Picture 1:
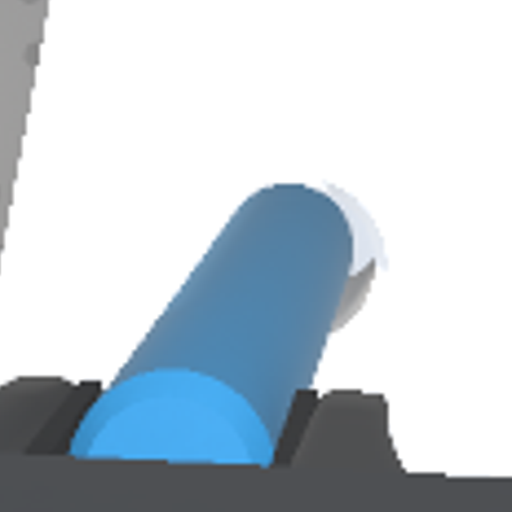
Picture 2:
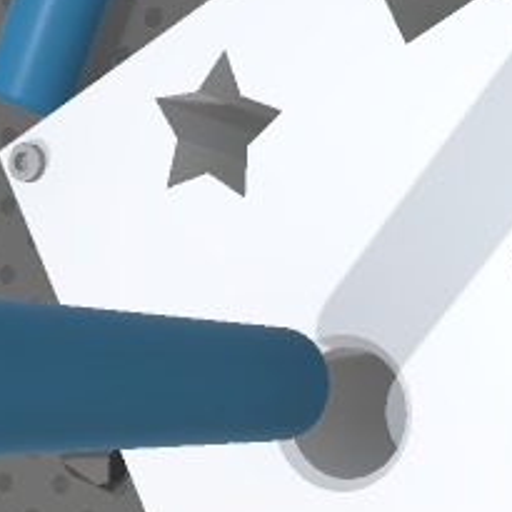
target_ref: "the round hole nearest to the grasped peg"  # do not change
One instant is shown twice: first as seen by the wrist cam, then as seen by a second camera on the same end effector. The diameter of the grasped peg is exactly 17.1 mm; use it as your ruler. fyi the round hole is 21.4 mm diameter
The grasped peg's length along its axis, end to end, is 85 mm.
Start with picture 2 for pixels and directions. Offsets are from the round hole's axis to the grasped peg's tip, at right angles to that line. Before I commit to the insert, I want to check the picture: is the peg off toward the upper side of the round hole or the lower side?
It's off toward the upper side in the picture.
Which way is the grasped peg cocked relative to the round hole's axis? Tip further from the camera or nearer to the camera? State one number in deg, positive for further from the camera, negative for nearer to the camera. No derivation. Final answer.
0
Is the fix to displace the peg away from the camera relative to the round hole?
No
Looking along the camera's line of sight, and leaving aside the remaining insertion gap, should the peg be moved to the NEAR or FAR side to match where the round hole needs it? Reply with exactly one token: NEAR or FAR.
NEAR
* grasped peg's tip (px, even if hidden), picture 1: (290, 245)
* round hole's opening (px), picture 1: (297, 267)
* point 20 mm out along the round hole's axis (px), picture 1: (280, 305)
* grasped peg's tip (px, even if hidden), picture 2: (285, 384)
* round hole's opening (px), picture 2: (340, 413)
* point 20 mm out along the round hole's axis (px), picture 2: (270, 414)
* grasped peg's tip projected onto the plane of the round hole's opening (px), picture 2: (324, 385)
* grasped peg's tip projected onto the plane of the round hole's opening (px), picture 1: (299, 227)
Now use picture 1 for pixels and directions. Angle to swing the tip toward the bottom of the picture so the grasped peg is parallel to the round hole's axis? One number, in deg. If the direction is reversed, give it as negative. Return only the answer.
0
